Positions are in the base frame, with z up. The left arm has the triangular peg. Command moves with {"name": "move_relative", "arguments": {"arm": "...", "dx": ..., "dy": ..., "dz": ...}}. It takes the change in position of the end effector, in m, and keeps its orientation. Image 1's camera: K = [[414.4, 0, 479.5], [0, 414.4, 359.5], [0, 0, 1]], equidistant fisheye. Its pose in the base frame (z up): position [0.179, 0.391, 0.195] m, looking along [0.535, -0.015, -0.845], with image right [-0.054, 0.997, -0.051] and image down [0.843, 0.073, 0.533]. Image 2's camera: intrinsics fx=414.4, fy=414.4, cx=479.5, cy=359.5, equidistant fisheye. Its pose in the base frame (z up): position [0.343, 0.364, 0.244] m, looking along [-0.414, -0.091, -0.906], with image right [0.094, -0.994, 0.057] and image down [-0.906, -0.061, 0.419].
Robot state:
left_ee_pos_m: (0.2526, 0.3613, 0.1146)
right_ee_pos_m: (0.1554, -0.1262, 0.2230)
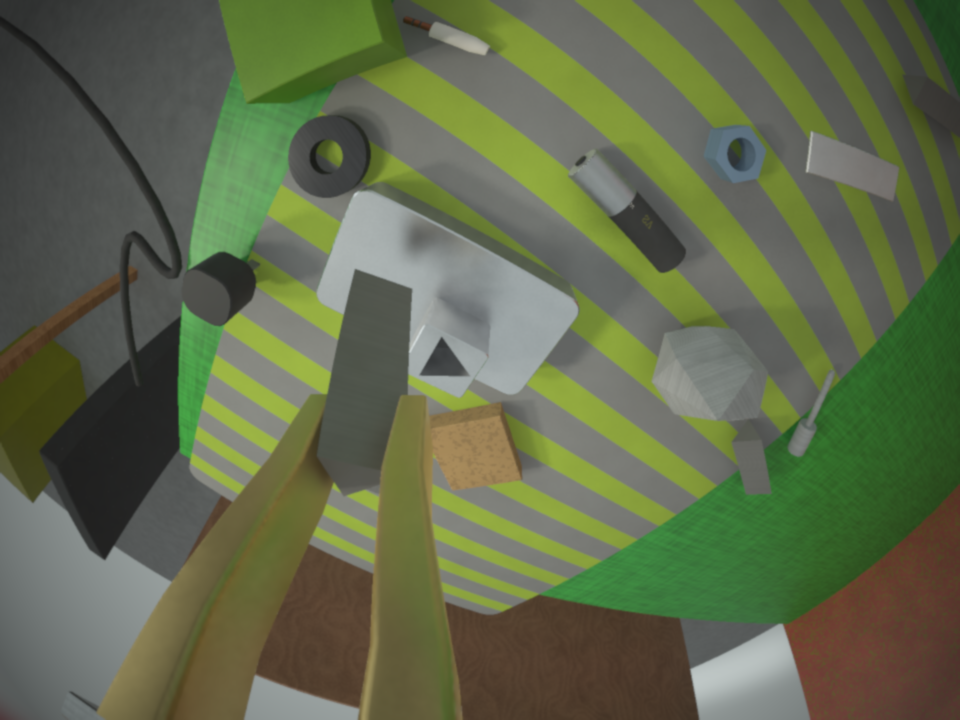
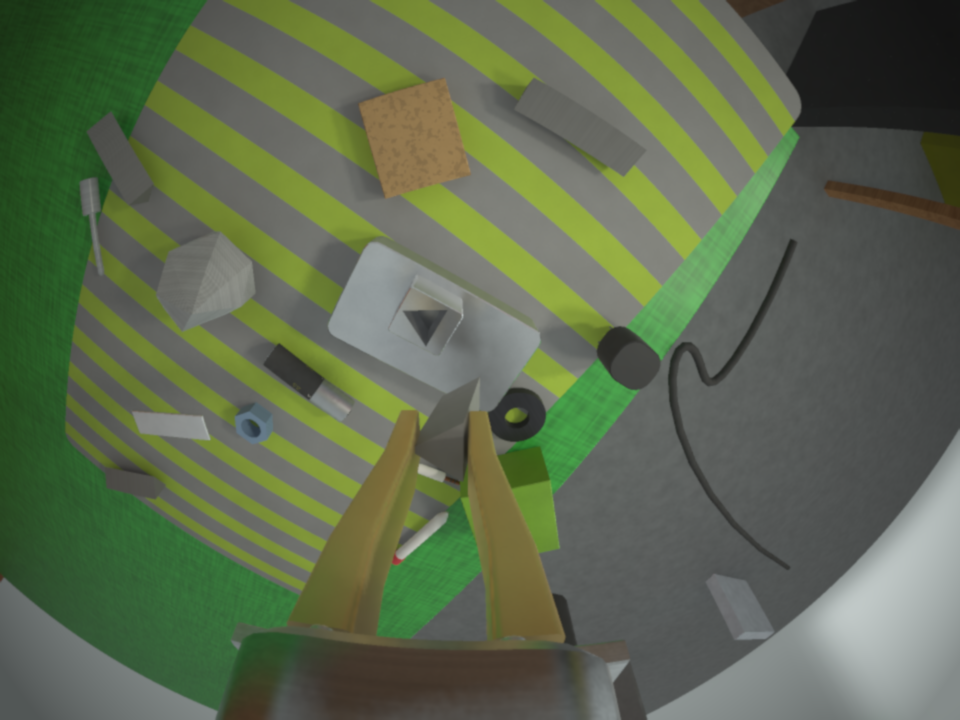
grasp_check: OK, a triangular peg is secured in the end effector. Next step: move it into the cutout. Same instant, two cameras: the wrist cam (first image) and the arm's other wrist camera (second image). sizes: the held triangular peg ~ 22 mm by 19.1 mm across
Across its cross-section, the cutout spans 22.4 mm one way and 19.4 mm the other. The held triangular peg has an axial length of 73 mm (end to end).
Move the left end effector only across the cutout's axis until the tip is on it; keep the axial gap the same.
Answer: {"name": "move_relative", "arguments": {"arm": "left", "dx": 0.0351, "dy": 0.0232, "dz": 0.0000}}
